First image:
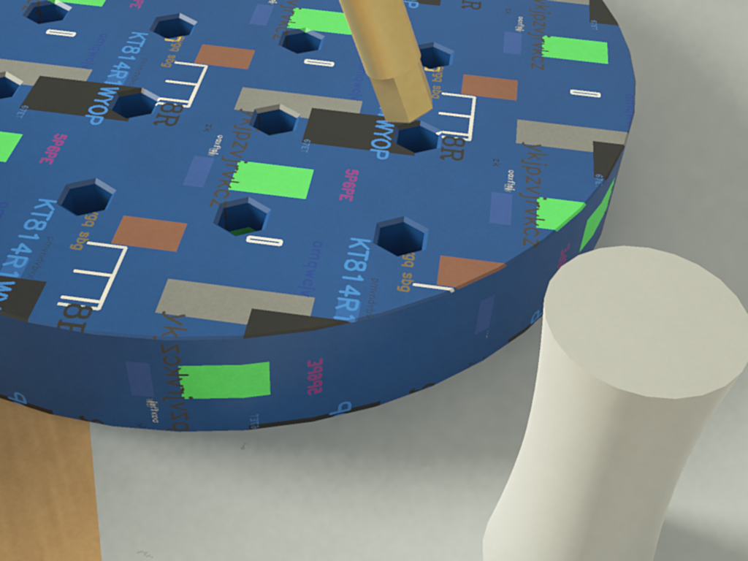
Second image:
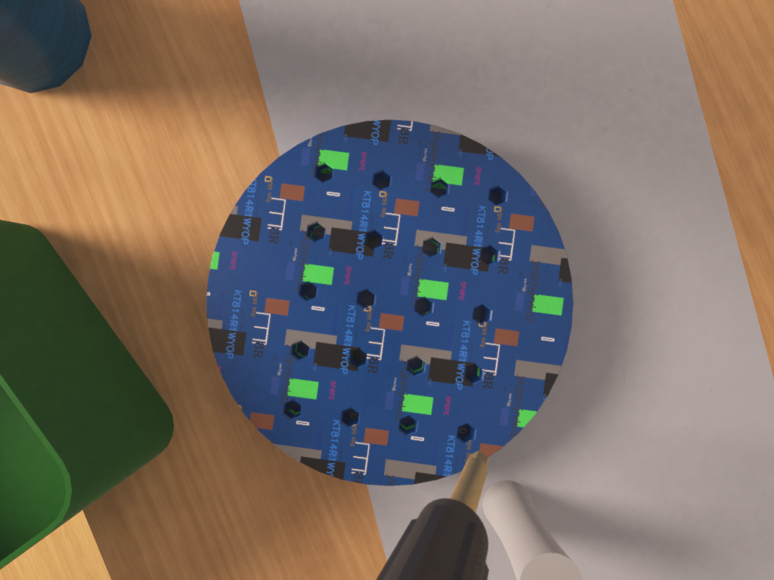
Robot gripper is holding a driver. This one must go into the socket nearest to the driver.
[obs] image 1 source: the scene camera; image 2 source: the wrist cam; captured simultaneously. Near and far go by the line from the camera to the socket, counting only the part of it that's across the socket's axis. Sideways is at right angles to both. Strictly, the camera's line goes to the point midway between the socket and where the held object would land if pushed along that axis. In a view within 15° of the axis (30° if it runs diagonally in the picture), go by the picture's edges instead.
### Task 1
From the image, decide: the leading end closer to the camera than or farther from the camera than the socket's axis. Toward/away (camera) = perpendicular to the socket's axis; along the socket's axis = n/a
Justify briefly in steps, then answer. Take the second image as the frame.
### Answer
The second image: leading end at (479, 461), socket at (466, 433)
The first image: leading end at (409, 110), socket at (401, 235)
Let g be the gap along the axis, d the offset away from the second image's camera, and s the offset to the right in the second image
s ≈ -1.0 mm
In the second image it looks 13.1 mm out along the axis: 0.39 g + 0.92 d = 13.1
In the first image it looks 22.6 mm out along the axis: 0.74 g - 0.57 d + 0.36 s = 22.6
Solving: g = 31.7 mm, d = 0.8 mm
Answer: Farther
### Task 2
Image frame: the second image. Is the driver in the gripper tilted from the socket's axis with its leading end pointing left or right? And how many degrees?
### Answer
16° right
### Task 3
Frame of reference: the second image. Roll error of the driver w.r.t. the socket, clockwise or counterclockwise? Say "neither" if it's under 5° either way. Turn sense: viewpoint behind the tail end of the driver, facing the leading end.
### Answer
Counterclockwise
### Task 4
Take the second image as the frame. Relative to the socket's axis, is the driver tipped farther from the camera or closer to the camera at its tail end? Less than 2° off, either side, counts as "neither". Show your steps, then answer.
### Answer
Leading end at (479, 461)
50 mm back along its center line: (460, 512)
If it were straight, that would be at (514, 527)
The difference has a component of 32.2 px closer to the camera
At about 2.91 px/mm, that's 32.2 / 2.91 = 11.1 mm
Its tail end leans asin(11.1 / 50) = 13° that way, so its leading end points farther from the camera
Answer: Closer
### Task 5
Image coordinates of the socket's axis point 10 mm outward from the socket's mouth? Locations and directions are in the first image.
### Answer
(404, 198)
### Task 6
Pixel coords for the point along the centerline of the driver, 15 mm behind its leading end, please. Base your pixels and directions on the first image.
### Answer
(384, 38)
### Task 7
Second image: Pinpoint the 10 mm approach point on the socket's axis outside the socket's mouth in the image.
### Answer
(470, 440)
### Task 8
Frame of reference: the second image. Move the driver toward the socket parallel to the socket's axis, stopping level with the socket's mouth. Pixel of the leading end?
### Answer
(465, 435)
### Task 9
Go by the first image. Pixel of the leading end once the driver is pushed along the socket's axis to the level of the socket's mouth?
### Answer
(398, 239)
